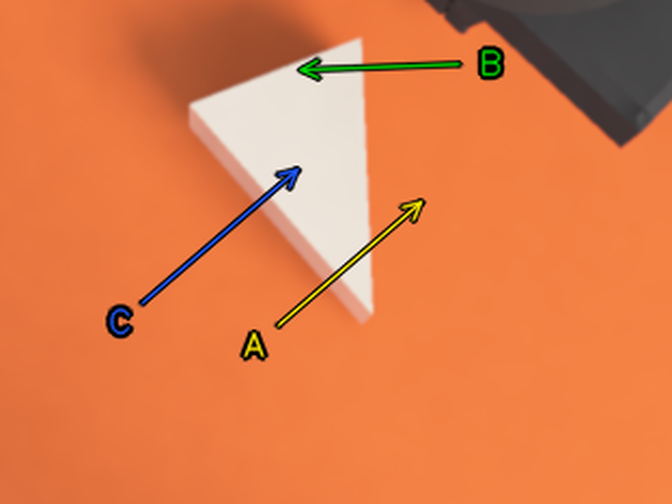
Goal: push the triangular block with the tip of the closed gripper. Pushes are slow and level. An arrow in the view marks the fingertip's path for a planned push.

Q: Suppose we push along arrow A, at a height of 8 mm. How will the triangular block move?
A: It slides, and turns counterclockwise by about 55° (seen from above).
